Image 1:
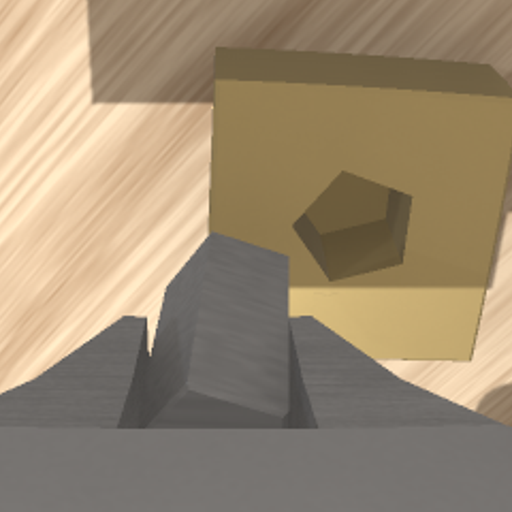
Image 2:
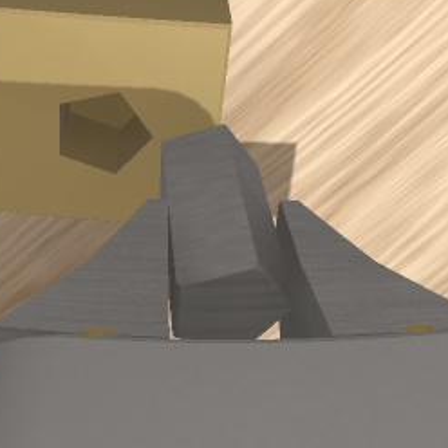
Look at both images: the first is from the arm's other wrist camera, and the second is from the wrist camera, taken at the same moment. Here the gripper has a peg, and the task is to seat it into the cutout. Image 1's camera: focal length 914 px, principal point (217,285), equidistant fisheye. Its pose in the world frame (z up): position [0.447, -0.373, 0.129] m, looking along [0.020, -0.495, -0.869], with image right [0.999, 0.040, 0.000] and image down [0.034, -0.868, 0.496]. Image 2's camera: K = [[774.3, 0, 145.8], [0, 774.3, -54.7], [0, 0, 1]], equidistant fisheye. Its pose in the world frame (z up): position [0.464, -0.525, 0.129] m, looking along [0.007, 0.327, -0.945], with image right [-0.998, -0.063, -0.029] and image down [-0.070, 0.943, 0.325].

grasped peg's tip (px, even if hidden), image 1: (233,287)
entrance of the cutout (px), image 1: (356,228)
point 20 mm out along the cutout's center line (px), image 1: (374,289)
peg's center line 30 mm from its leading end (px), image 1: (220,408)
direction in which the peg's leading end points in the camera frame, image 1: [0.07, -0.50, 0.87]
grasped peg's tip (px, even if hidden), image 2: (204,165)
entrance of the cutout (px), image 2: (101,133)
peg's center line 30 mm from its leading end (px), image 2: (223,273)
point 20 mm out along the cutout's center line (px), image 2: (92,191)
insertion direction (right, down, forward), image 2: [0.03, -0.33, 0.95]
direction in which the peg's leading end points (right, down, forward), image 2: [-0.04, -0.33, 0.94]
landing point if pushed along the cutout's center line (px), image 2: (201,124)
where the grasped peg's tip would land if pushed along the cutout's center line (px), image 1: (231,244)
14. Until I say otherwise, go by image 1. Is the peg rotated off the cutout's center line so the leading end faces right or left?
right
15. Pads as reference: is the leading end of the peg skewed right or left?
right
